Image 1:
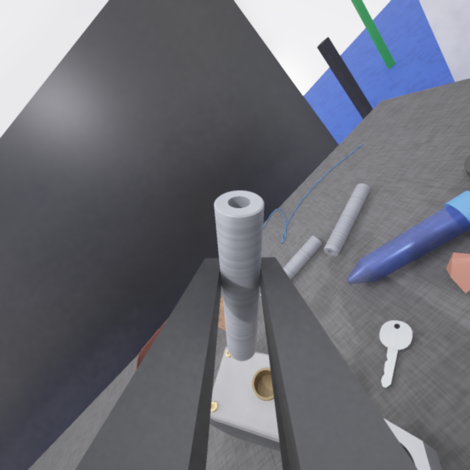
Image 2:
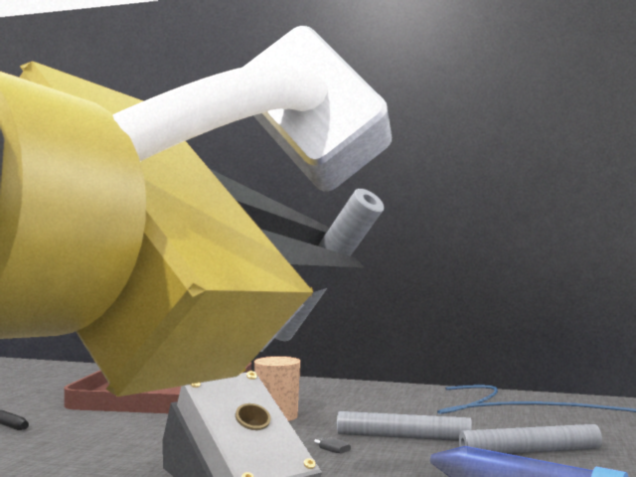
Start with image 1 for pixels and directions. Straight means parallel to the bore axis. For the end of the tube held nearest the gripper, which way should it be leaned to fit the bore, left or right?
left
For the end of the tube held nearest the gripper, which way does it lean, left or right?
right
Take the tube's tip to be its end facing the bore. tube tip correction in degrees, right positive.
16
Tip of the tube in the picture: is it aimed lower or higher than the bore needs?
lower
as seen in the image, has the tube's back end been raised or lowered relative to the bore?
it's been raised.
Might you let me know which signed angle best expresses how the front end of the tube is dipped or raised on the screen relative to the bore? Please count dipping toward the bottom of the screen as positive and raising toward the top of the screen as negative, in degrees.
+3°
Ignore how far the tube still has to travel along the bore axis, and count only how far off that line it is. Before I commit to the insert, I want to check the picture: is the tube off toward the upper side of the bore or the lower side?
It's off toward the upper side in the picture.
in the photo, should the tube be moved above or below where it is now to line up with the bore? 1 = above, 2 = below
2
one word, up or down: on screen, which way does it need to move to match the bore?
down
